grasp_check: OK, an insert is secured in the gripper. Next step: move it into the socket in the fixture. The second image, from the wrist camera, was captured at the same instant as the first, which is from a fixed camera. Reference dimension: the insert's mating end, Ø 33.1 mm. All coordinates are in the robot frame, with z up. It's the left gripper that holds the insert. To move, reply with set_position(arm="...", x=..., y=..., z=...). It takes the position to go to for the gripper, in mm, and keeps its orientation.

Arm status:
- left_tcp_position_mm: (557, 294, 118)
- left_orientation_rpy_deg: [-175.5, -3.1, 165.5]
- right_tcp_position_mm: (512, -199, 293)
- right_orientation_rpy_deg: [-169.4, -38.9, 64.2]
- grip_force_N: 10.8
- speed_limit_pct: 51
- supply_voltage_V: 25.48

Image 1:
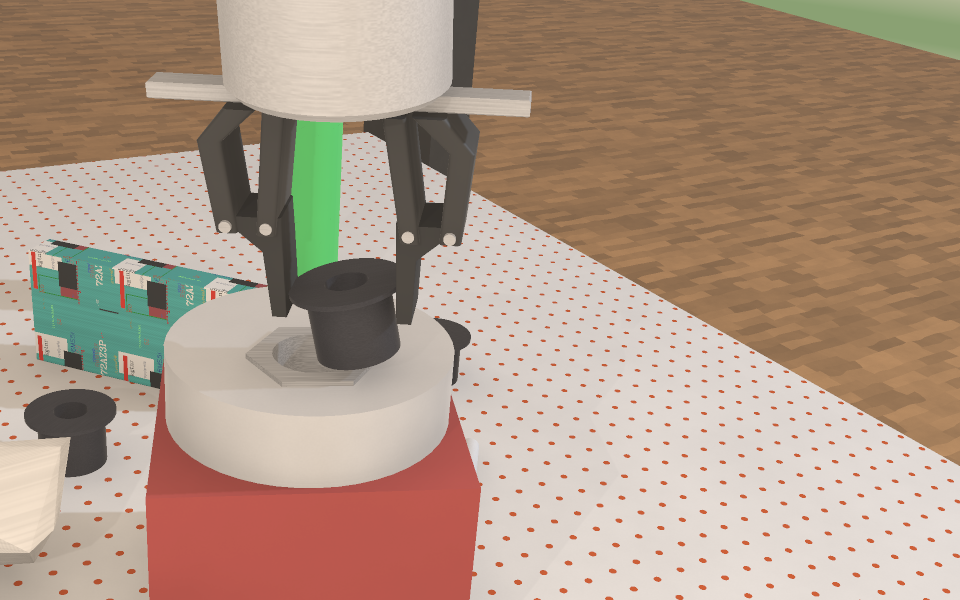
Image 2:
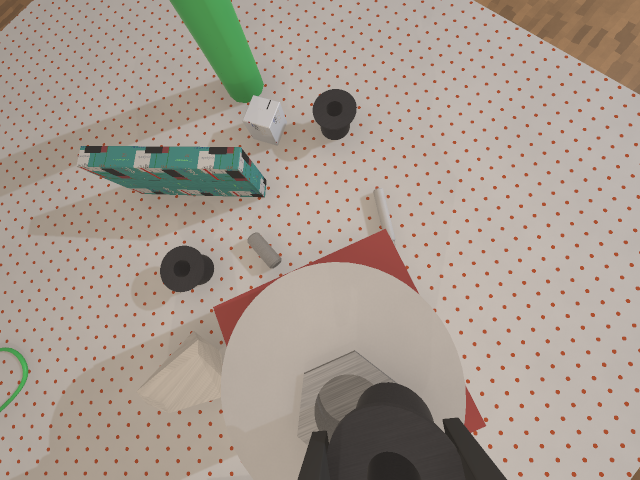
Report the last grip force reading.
10.8 N

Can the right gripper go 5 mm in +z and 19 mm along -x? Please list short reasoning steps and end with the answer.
Now at (512, -199, 293)
Move by (-19, 0, 5)
x: 512 - 19 = 493
y: -199 + 0 = -199
z: 293 + 5 = 298
So: set_position(arm="right", x=493, y=-199, z=298)
